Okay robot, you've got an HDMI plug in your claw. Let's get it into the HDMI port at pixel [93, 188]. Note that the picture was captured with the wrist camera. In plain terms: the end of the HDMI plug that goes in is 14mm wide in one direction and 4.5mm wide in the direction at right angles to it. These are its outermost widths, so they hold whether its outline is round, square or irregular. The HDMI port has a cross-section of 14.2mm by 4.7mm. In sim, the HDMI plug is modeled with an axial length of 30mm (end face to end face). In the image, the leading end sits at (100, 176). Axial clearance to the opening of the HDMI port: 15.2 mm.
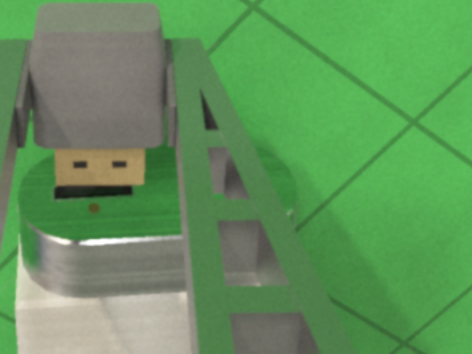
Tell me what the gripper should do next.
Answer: Roll the HDMI plug 4° counterclockwise, as seen from its back end. Move the HDMI plug 1.3 mm left and 14.3 mm farther from the camera. Then push it straight in.

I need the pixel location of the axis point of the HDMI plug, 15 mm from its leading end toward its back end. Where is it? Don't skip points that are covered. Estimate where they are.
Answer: (99, 99)

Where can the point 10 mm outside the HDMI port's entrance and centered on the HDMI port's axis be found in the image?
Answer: (92, 144)

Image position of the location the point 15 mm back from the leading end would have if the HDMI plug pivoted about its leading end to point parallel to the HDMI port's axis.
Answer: (99, 99)

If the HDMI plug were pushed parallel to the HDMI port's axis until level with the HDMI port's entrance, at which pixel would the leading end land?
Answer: (101, 247)

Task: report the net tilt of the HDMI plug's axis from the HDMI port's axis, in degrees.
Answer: 0
